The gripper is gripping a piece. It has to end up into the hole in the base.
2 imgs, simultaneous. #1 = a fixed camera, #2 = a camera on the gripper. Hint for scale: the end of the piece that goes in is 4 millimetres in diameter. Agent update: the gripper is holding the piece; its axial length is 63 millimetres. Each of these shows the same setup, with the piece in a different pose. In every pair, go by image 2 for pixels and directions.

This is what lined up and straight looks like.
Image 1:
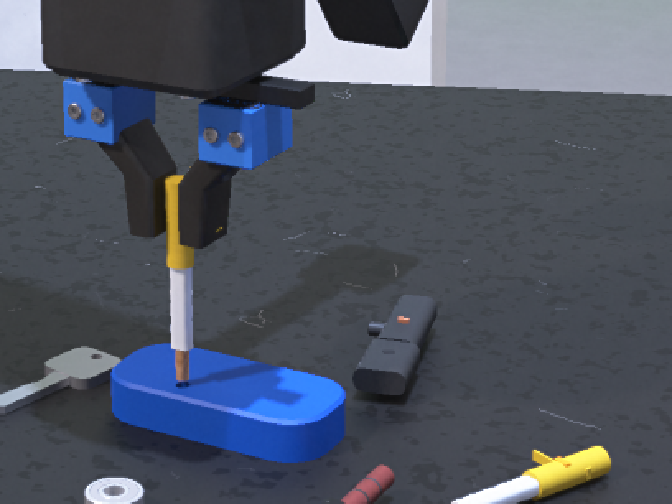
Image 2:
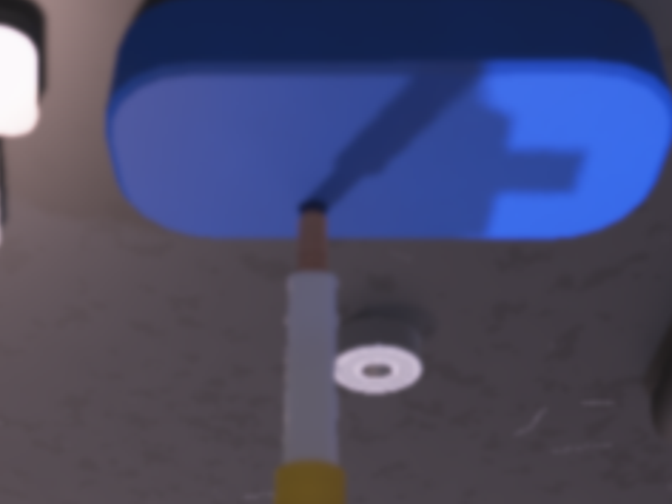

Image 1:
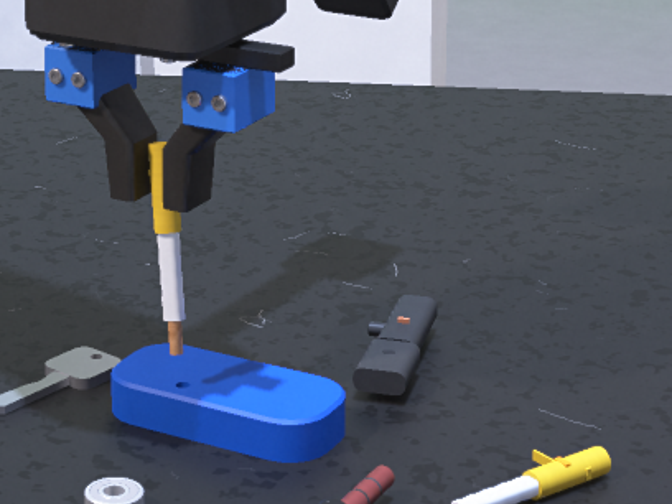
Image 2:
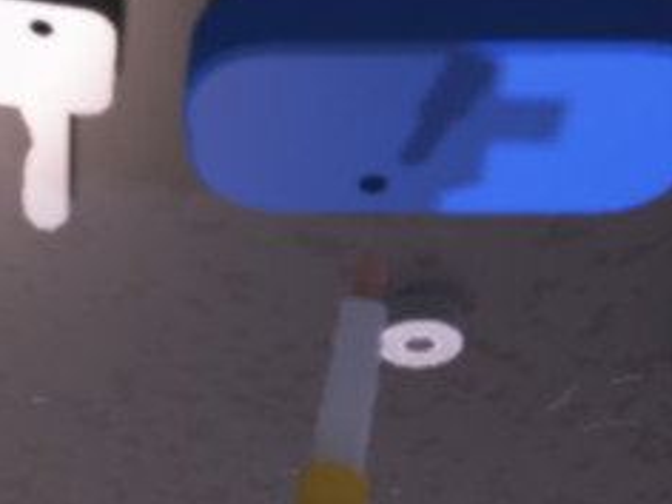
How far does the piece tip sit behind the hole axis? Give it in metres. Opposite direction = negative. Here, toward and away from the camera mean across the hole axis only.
0.003
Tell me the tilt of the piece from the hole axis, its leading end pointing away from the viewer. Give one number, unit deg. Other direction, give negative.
9.6
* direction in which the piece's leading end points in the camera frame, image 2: [0.17, -0.67, 0.73]
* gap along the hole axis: 0.011 m

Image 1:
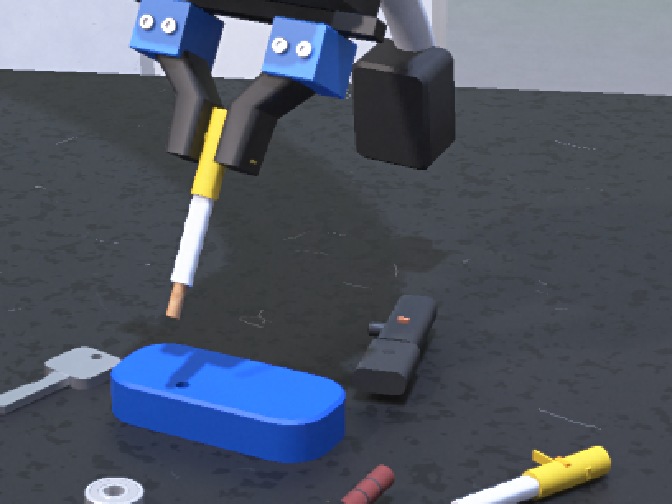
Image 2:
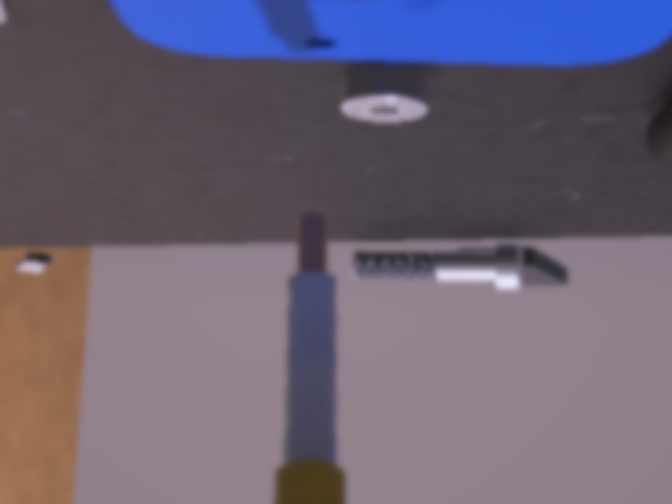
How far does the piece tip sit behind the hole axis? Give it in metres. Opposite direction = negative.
0.005
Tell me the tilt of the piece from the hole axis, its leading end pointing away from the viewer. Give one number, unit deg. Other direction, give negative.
28.5
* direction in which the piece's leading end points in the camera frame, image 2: [0.01, -0.78, 0.62]
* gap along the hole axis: 0.023 m

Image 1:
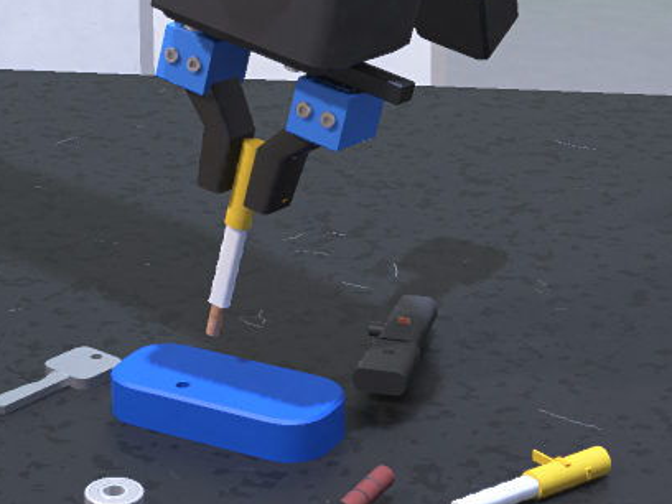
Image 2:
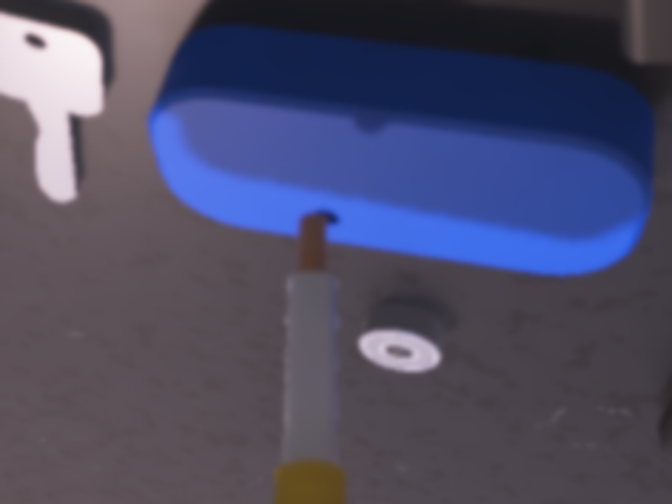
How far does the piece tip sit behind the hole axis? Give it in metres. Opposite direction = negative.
-0.016
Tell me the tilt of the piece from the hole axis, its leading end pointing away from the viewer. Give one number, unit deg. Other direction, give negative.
6.8
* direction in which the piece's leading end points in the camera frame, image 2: [0.01, -0.78, 0.62]
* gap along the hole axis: 0.011 m

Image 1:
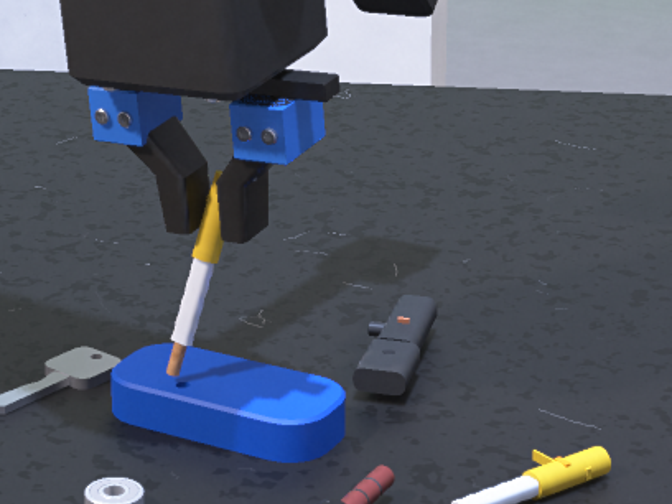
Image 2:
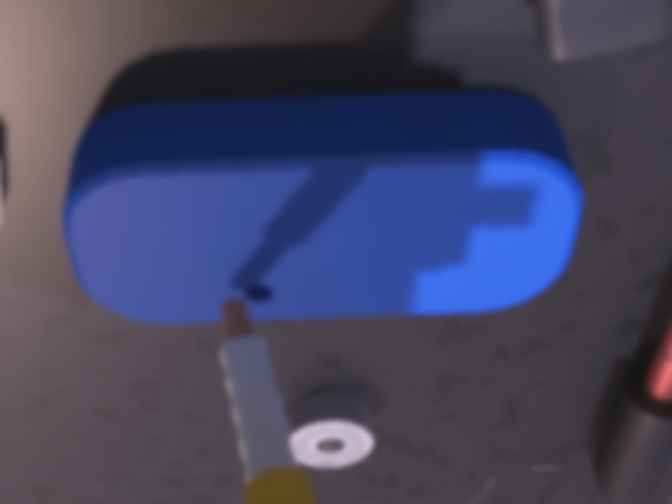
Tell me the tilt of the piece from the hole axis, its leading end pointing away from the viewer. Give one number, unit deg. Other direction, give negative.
16.3
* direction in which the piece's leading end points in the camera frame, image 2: [-0.20, -0.50, 0.84]
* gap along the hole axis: 0.003 m

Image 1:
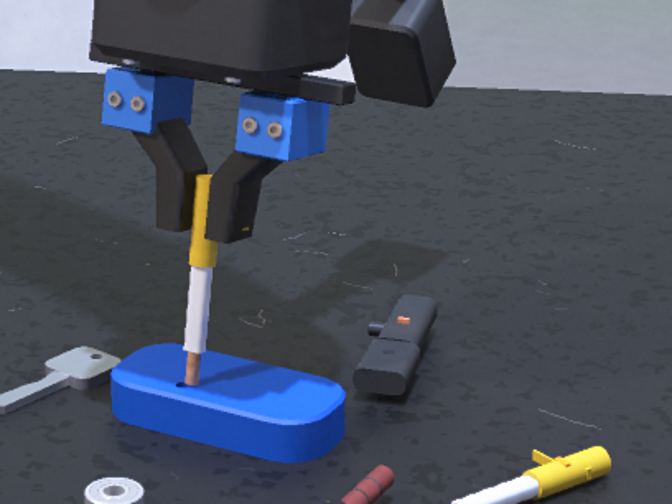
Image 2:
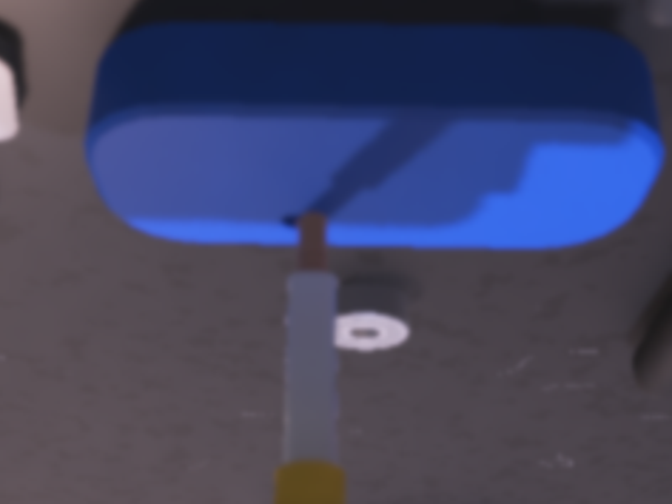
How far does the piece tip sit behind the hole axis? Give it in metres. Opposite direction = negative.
-0.001
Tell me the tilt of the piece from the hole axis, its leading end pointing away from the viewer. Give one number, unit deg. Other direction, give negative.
9.6
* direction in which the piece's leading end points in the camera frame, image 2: [0.01, -0.78, 0.62]
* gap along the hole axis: 0.000 m
